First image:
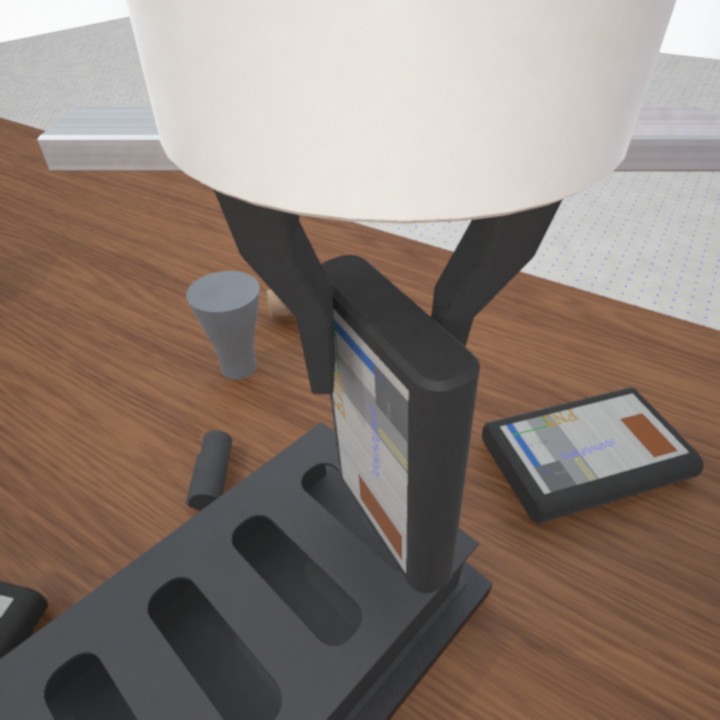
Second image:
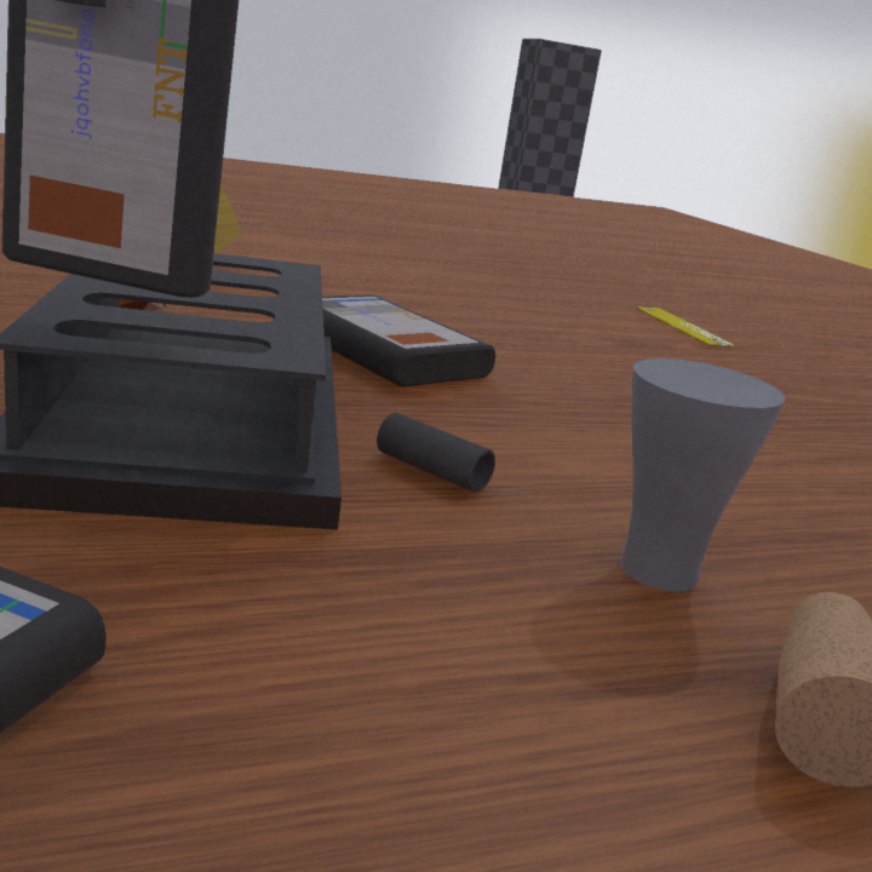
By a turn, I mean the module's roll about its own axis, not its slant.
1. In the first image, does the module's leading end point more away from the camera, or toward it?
away

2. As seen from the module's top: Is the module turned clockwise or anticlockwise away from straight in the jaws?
anticlockwise

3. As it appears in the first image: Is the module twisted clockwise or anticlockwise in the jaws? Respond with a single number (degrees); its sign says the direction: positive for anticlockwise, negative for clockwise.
29

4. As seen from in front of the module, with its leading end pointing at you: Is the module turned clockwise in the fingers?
yes
